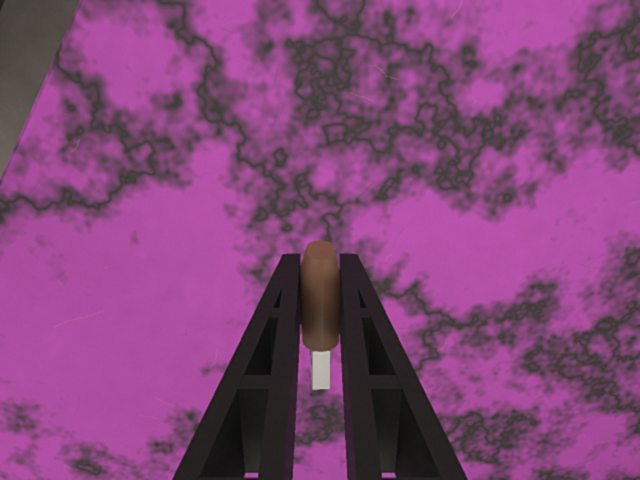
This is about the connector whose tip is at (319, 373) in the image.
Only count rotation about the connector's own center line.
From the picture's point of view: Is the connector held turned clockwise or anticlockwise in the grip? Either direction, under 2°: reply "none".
Anticlockwise

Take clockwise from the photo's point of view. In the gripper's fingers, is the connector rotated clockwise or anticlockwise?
Anticlockwise

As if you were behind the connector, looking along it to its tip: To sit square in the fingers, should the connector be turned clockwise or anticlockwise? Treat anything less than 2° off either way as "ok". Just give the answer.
Clockwise

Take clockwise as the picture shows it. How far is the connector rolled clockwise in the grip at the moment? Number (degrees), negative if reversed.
-4.3
